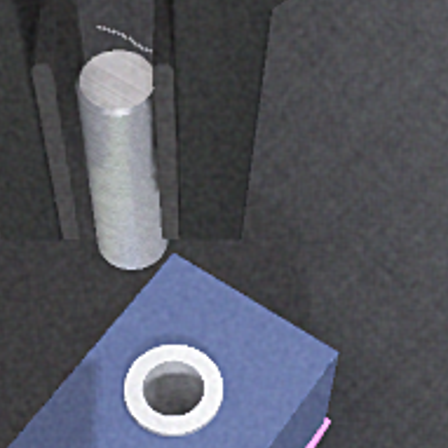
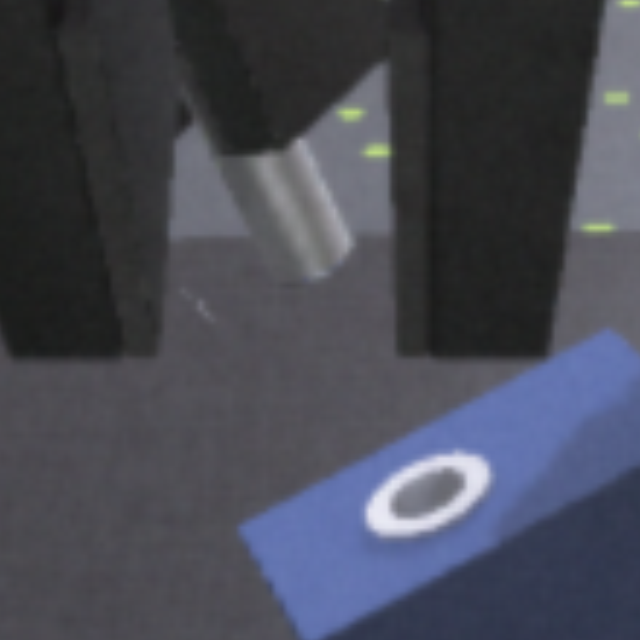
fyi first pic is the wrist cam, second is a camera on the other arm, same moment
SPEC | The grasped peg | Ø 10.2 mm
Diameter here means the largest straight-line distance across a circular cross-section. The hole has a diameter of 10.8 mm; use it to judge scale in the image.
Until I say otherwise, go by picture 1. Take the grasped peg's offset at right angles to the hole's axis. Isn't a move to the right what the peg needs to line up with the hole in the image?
Yes
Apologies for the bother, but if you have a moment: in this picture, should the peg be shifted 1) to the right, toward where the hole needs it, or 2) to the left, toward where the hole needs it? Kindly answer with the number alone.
1
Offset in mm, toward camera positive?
-5.3 mm
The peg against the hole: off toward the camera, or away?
away
